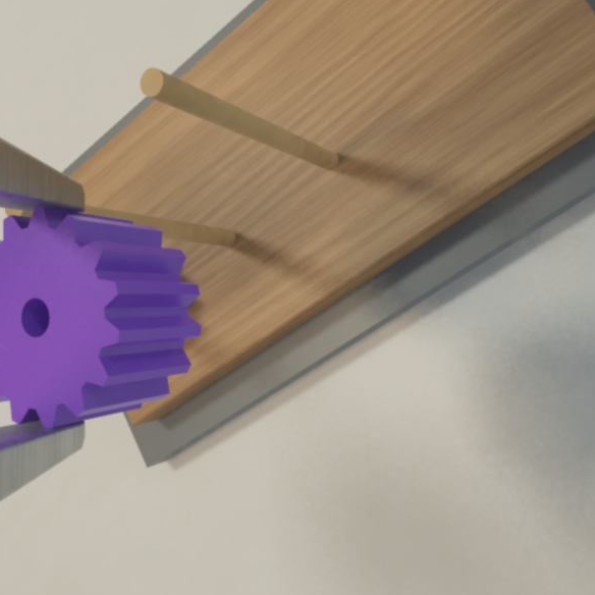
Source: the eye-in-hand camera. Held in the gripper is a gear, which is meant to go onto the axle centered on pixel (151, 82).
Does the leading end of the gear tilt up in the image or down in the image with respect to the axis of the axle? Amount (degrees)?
0°
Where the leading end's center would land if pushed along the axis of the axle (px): (126, 314)
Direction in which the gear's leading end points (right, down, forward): [0.33, 0.00, 0.94]
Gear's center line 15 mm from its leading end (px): (43, 317)
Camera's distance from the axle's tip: 11.9 cm
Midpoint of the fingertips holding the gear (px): (68, 316)
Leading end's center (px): (125, 314)
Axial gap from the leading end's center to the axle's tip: 0.2 mm
